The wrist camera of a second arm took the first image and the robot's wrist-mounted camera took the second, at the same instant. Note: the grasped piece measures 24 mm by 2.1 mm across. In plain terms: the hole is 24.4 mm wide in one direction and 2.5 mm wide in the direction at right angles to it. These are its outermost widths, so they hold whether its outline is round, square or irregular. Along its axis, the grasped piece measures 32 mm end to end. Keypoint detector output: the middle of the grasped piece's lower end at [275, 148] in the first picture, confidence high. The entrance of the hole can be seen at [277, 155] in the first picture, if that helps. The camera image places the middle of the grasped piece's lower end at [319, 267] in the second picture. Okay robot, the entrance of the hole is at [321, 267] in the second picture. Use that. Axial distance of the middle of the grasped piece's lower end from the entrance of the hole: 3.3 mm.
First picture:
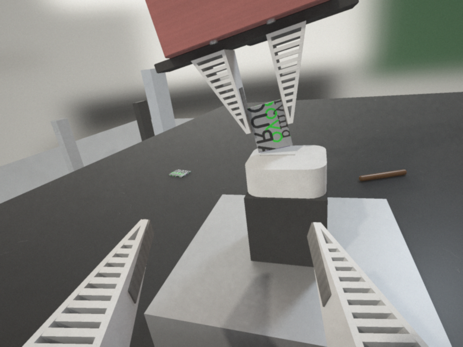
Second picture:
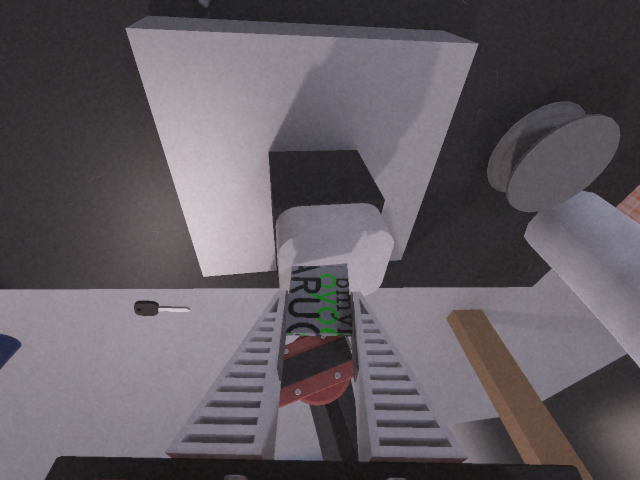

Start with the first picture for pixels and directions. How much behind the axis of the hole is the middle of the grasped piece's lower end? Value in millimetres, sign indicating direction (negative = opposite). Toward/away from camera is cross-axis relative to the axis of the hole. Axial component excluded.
4
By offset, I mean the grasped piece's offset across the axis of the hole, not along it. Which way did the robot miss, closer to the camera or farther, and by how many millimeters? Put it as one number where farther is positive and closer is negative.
+4 mm
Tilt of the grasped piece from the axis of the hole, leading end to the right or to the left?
Right
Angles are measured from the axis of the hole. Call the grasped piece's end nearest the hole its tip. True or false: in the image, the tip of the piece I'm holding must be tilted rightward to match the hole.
False
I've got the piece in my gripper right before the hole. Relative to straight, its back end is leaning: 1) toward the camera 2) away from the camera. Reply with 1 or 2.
2
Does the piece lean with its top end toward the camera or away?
away
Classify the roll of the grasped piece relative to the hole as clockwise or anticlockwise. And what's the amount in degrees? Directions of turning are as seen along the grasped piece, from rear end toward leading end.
Anticlockwise, 3°
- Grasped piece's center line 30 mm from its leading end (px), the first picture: [264, 106]
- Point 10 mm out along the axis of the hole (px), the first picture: [276, 141]
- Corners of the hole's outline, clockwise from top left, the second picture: [294, 267], [347, 263], [347, 266], [294, 271]
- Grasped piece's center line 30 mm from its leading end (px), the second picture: [318, 329]
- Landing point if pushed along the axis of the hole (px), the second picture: [318, 261]
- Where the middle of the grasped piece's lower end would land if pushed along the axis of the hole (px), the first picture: [275, 153]
